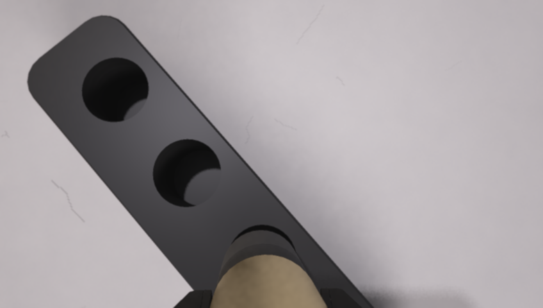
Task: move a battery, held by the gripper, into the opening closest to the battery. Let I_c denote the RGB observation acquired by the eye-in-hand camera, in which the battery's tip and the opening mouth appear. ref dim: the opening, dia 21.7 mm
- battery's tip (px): x=260, y=268
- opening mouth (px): x=262, y=260
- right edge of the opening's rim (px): x=296, y=260
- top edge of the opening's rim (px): x=262, y=224
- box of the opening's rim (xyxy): [227, 224, 296, 296]
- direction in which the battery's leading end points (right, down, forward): [-0.06, 0.04, 1.00]
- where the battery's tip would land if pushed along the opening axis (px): x=261, y=260
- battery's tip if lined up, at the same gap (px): x=261, y=268
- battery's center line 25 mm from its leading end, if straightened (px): x=259, y=290

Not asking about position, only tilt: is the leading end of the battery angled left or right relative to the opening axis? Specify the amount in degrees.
left, 3 degrees

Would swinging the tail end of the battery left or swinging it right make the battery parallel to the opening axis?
left

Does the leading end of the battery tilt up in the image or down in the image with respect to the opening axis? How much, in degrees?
up, 4 degrees
